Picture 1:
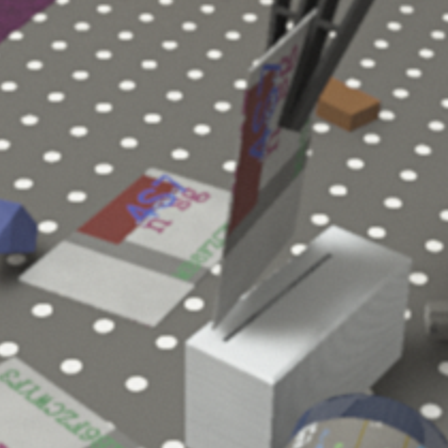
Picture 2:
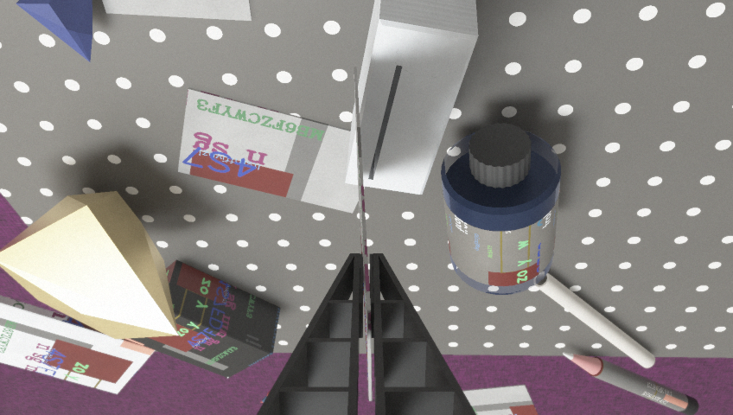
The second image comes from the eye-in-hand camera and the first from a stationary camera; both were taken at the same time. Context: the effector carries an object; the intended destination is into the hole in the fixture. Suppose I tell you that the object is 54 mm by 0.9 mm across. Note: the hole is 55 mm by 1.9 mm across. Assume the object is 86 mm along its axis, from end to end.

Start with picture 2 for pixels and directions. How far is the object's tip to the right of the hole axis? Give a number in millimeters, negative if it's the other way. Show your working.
Tip at (357, 127), hole at (383, 127)
Gap along the axis ≈ 1.7 mm
Pushed straight in, it lands at (357, 124)
Its miss has a component of 26.5 px left
Scale that way ≈ 2.91 px/mm
Offset = 26.5 / 2.91 = 9.1 mm
Answer: -9.1
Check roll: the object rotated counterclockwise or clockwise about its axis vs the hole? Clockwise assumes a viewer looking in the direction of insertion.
Counterclockwise
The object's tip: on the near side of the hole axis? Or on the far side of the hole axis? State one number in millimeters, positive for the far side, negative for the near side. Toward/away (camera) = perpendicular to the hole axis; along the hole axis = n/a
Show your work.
Picture 2: tip at (357, 127), hole at (383, 127)
Picture 1: tip at (254, 280), hole at (280, 295)
Let g be the gap along the axis, d the offset away from picture 2's camera, and s the offset to the right in picture 2
s ≈ -9.1 mm
In picture 2 it looks 0.6 mm out along the axis: 0.7 g + 0.72 d + 0.02 s = 0.6
In picture 1 it looks 4.2 mm out along the axis: 0.81 g - 0.53 d - 0.27 s = 4.2
Solving: g = 1.7 mm, d = -0.6 mm
Answer: -0.6
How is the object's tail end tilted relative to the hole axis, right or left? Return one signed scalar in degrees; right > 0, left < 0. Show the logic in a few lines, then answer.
Tip at (357, 127)
50 mm back along its center line: (363, 248)
If it were straight, that would be at (345, 246)
The difference has a component of 18.6 px right
At about 3.39 px/mm, that's 18.6 / 3.39 = 5.5 mm
Its tail end leans asin(5.5 / 50) = 6° that way, so its tip points left
Answer: 6
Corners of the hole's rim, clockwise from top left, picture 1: (222, 339), (327, 253), (332, 255), (227, 342)
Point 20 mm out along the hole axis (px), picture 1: (282, 239)
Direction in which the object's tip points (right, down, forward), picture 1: [-0.17, 0.82, 0.55]
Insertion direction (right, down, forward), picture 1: [-0.08, 0.86, 0.51]
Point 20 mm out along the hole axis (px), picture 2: (380, 170)
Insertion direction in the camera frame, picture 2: [0.06, -0.78, 0.63]
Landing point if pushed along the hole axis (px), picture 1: (254, 285)
